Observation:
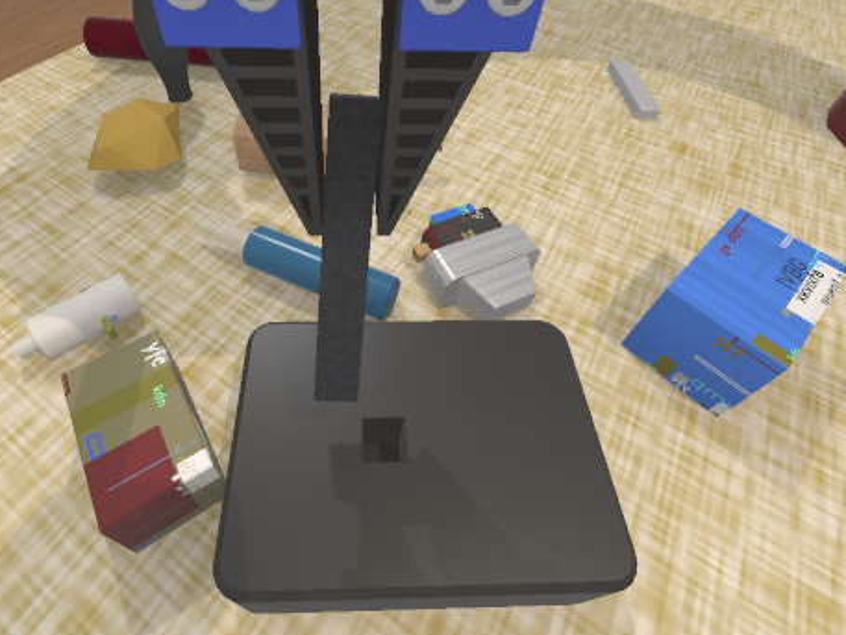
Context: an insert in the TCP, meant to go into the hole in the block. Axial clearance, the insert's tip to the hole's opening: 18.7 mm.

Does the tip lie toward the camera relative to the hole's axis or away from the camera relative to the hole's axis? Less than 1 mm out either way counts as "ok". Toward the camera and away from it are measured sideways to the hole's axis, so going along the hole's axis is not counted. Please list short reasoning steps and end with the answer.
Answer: Tip at [335, 389], hole at [384, 439]
Gap along the axis ≈ 18.7 mm
Pushed straight in, it lands at [336, 418]
Its miss has a component of 18.7 px away from the camera
Scale that way ≈ 3.72 px/mm
Offset = 18.7 / 3.72 = 5.0 mm
Answer: away
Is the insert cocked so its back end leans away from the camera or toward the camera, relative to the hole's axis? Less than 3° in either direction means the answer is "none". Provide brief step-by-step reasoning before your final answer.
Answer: If it were straight, the insert would be seen about 24° from end-on
It's seen about 55° from end-on
Its back end leans 55 - 24 = 31° away from the camera, so its tip points toward the camera
Answer: away
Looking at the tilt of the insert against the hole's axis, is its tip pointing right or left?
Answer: left
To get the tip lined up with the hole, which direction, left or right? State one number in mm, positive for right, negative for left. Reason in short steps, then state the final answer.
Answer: Tip at [335, 389], hole at [384, 439]
Gap along the axis ≈ 18.7 mm
Pushed straight in, it lands at [336, 418]
Its miss has a component of 48.3 px left
Scale that way ≈ 3.67 px/mm
Offset = 48.3 / 3.67 = 13.2 mm
Answer: +13.2
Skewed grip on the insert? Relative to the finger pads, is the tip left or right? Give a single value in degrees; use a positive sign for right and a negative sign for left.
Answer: -4
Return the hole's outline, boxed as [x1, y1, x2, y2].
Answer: [362, 417, 407, 462]
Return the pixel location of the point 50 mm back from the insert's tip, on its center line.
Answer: [348, 192]
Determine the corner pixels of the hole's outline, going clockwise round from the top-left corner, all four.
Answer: [362, 418], [404, 417], [407, 461], [363, 462]
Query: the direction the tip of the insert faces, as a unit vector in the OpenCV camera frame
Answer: [-0.08, 0.95, 0.29]
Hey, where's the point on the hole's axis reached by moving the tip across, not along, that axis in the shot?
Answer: [388, 412]
